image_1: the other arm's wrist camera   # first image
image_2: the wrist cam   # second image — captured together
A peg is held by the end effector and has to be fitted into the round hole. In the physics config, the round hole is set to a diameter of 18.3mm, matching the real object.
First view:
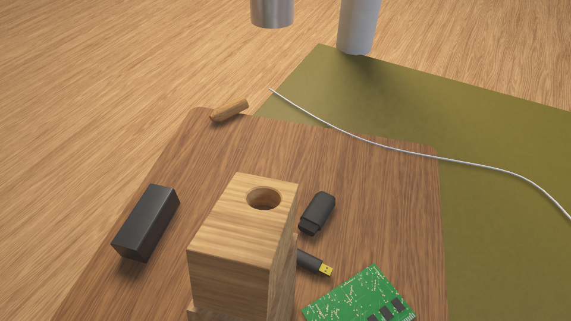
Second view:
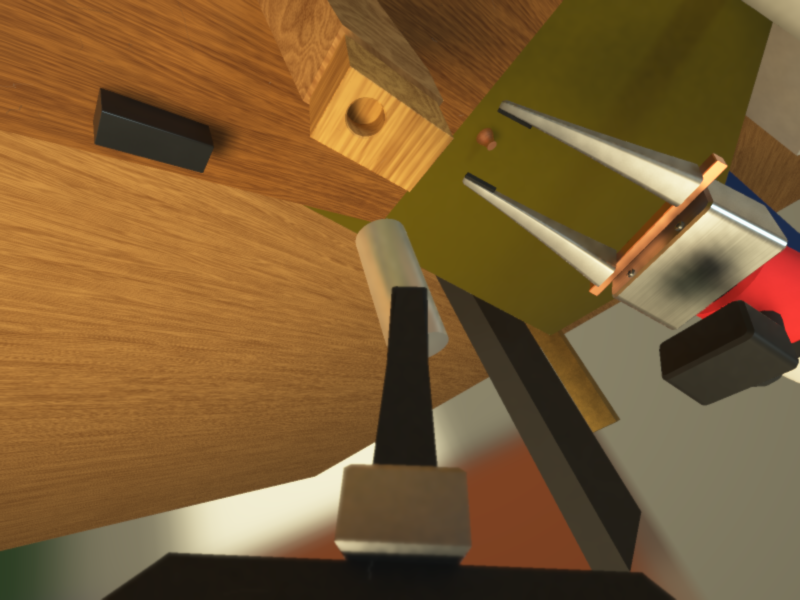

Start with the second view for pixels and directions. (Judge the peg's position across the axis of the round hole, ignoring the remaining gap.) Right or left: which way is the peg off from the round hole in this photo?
It's off to the left.

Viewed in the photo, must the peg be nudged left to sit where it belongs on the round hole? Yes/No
No

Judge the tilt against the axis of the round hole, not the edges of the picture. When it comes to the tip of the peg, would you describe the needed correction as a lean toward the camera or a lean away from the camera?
Away

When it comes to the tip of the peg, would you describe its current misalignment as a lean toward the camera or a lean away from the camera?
Toward

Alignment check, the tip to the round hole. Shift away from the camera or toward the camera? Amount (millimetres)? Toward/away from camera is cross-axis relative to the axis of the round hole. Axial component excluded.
Away, 2.3 mm

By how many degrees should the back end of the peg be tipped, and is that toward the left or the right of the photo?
7.0°, toward the left.

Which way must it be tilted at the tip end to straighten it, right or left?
right

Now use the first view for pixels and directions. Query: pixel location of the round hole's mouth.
(263,197)

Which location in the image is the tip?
(272,20)

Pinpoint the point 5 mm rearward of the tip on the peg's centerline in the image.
(272,7)

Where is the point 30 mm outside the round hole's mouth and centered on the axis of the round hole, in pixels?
(265,148)

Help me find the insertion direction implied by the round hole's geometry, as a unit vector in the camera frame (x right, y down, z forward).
[-0.07, 0.84, 0.54]

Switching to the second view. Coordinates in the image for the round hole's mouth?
(366,118)

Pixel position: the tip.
(380,237)

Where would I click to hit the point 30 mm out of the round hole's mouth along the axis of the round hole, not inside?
(372,152)

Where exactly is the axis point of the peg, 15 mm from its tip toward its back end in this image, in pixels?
(393,272)

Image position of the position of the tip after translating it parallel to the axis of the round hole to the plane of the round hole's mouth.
(358,115)

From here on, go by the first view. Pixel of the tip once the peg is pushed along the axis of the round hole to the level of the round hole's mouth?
(265,193)
